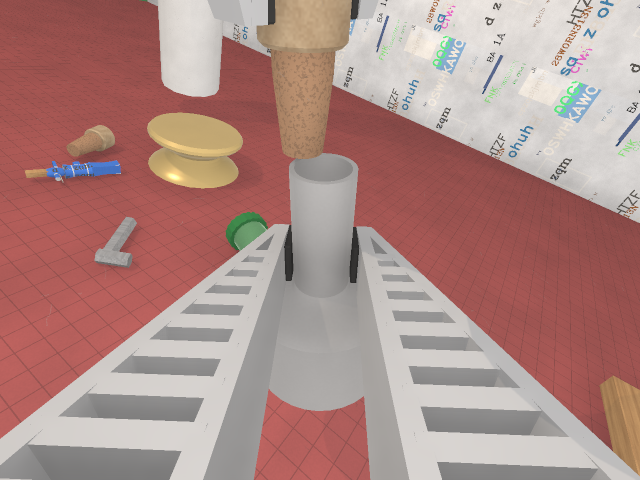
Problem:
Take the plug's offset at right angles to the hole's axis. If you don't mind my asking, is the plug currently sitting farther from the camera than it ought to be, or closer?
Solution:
farther

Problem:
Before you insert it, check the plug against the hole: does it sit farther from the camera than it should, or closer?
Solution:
Farther

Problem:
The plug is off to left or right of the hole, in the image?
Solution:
Left

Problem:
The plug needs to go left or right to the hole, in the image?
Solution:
Right

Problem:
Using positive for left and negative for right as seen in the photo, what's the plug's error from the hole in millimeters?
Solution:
+5.5 mm
